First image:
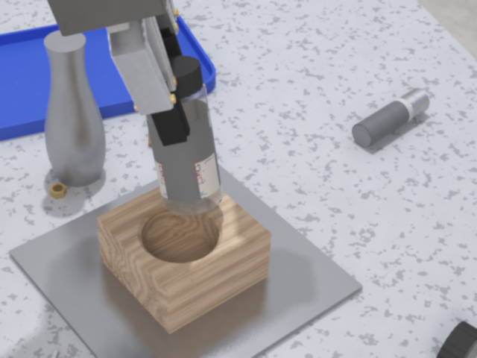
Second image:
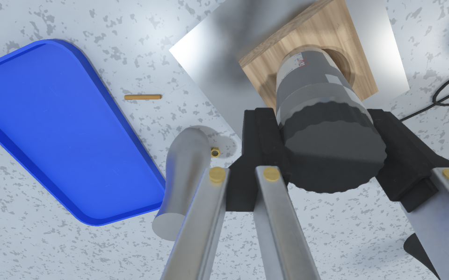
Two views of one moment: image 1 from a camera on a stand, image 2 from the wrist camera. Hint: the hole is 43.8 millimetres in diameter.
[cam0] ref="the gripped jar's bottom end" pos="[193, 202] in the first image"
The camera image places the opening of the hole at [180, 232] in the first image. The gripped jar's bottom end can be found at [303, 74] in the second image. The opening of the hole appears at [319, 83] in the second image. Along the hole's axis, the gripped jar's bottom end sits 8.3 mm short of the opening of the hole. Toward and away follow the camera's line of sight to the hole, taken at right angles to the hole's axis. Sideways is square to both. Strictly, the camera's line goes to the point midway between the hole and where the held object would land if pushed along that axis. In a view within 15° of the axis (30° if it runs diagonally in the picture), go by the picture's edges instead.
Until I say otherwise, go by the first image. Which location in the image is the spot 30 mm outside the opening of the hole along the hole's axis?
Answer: [179, 192]
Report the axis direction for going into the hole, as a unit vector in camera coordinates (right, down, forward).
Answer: [-0.03, 0.75, 0.66]
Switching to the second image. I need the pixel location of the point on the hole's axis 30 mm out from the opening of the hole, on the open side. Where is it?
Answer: [342, 95]
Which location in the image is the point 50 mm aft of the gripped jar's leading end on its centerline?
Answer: [314, 113]
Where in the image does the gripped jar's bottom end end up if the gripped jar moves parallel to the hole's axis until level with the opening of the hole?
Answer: [299, 71]
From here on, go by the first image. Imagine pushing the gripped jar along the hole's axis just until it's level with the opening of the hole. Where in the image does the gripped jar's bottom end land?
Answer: [193, 212]
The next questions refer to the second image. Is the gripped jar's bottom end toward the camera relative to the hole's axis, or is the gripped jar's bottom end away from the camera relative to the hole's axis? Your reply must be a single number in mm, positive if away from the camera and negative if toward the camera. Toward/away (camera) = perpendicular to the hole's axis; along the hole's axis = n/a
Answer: -17.4
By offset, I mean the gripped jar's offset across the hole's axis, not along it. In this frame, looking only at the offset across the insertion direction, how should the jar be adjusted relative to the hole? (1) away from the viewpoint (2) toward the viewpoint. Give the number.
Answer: 1
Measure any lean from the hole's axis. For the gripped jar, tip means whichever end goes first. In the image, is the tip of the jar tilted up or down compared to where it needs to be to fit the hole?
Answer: up
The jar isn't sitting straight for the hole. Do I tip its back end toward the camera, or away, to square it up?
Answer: Away
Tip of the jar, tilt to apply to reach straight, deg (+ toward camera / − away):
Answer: 7.4°
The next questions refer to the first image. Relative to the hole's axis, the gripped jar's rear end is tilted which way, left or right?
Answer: left
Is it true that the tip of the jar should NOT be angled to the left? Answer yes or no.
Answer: no
